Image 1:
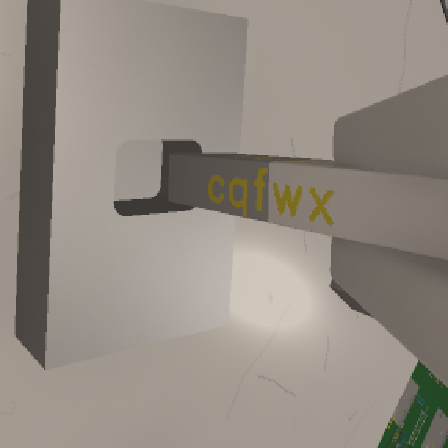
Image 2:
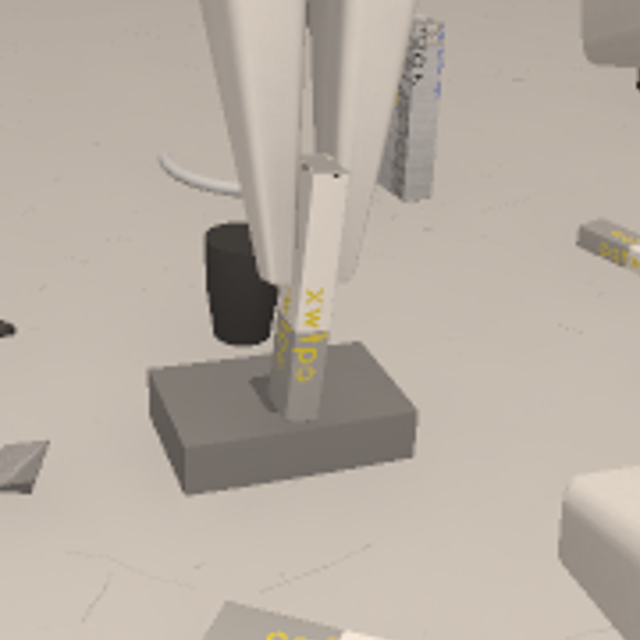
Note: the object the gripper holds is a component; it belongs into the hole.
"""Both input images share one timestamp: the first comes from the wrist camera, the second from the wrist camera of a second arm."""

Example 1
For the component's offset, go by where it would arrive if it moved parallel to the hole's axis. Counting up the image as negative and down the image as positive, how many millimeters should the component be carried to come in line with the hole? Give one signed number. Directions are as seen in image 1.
+2.2 mm
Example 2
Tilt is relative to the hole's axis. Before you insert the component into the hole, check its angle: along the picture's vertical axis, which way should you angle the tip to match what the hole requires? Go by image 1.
Up
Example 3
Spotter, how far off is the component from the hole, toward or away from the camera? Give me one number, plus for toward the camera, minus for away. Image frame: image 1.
-9.6 mm
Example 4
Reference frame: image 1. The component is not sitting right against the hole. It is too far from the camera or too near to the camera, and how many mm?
Too far from the camera, by 9.6 mm.
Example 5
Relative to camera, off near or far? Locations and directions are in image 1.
Far
